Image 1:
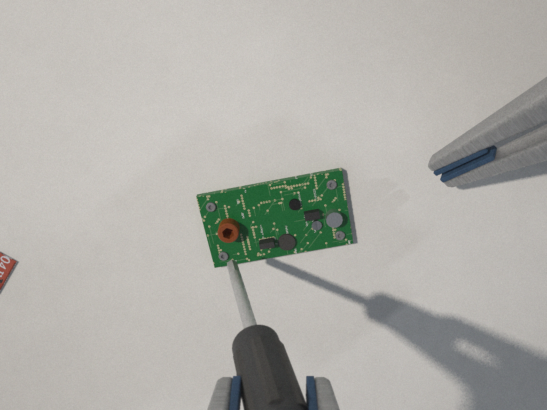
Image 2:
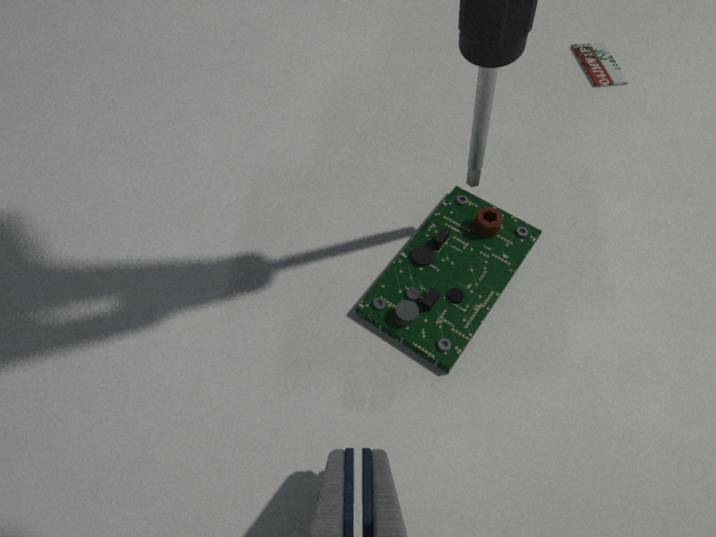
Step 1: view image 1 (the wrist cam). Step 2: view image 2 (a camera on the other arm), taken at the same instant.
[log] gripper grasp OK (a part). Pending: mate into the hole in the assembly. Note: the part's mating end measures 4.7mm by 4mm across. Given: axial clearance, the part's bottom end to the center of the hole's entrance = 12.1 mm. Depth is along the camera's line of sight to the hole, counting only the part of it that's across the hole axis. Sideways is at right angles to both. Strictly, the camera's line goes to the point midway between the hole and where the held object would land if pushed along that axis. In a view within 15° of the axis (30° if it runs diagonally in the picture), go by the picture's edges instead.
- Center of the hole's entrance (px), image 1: (228, 233)
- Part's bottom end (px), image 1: (231, 264)
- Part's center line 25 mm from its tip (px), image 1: (240, 293)
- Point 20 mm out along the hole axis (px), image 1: (223, 253)
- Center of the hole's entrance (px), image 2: (489, 216)
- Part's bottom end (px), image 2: (473, 182)
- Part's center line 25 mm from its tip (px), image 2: (479, 134)
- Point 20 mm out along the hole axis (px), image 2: (504, 176)
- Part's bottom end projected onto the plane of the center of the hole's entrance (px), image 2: (465, 205)
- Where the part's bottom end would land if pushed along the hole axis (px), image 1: (234, 251)

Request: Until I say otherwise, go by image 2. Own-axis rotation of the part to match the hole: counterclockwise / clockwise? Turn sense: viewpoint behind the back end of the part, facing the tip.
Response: Counterclockwise

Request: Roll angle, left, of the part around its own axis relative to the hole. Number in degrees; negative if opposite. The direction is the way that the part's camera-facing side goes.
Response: 11

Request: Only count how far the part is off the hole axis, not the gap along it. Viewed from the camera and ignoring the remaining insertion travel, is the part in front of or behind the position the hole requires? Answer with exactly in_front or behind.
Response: behind

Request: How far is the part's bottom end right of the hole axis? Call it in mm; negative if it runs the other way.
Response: -8.9

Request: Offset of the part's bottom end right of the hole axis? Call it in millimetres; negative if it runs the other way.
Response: -8.9

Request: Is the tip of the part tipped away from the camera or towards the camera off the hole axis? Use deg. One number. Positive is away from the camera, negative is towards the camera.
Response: 11
